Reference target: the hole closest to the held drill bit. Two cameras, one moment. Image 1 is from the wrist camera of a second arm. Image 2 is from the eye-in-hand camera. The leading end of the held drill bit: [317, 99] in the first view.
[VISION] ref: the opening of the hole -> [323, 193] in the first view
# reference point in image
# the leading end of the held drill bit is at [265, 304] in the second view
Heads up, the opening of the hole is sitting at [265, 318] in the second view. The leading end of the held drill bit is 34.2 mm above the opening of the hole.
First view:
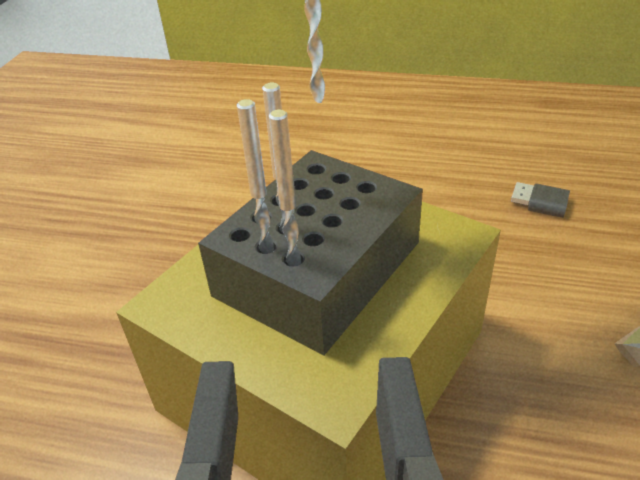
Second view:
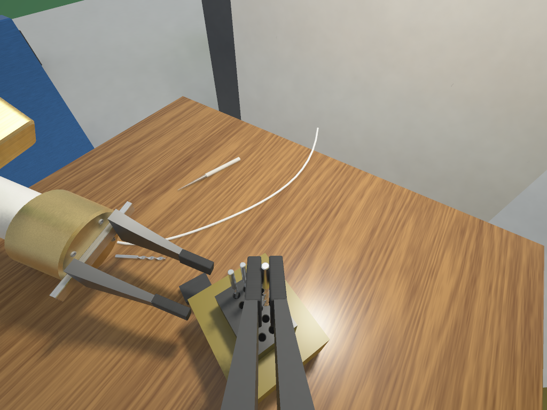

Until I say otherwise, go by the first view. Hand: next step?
It's lined up and straight, so guide it straight in.
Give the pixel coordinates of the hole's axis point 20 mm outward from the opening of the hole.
[321, 141]
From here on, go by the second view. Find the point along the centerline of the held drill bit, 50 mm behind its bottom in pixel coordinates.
[265, 276]
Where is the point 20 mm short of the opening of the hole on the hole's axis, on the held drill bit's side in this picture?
[265, 311]
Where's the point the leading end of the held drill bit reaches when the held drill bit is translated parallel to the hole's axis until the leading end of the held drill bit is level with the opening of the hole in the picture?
[266, 318]
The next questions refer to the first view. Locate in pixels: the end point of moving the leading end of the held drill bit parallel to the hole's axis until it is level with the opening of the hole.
[323, 192]
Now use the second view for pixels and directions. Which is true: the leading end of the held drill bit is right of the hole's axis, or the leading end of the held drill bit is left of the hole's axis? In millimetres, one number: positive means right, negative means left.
0.4
